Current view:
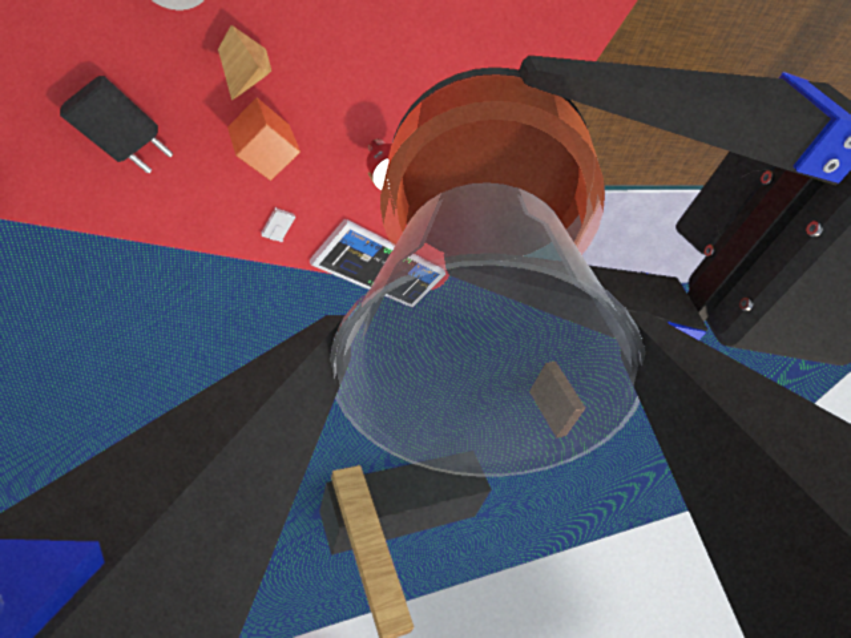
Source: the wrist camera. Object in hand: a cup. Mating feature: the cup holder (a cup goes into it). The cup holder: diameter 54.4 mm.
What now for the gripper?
It's lined up and straight, so push it straight in.
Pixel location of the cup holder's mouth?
(490, 211)
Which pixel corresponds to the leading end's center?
(483, 257)
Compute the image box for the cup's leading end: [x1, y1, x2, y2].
[401, 183, 567, 319]
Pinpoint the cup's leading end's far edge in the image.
(485, 319)
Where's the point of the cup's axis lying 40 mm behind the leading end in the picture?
(484, 373)
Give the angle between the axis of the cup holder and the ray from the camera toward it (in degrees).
31°
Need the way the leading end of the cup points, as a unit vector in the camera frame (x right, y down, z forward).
[0.07, -0.67, 0.74]
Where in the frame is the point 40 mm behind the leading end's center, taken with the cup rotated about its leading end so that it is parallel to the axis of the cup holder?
(484, 373)
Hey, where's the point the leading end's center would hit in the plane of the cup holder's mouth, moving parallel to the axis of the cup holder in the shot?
(482, 203)
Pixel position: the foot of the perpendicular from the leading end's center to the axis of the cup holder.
(492, 265)
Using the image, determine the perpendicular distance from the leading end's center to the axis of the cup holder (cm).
0.34 cm
